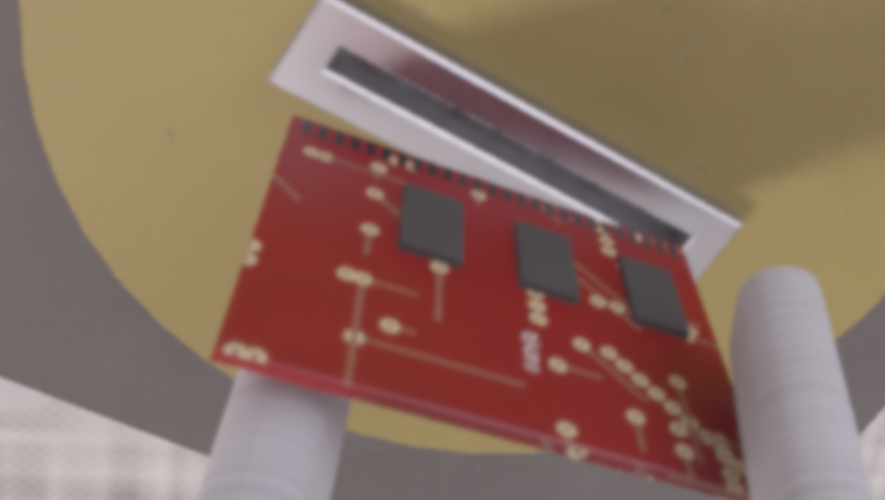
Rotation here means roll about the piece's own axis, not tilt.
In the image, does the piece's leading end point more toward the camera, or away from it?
away
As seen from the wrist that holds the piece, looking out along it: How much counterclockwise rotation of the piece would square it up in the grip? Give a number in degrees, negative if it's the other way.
22
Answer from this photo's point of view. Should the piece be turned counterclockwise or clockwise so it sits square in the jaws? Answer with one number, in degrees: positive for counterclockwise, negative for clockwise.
22
